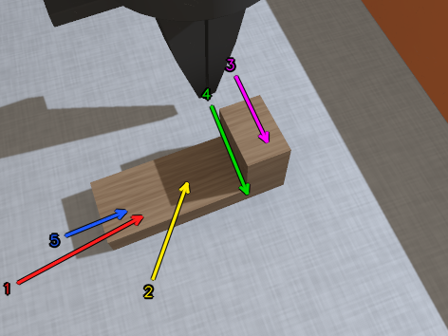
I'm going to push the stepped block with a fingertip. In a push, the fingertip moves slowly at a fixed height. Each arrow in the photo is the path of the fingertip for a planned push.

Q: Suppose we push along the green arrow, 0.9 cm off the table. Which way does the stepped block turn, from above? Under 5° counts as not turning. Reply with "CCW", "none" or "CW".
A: CW
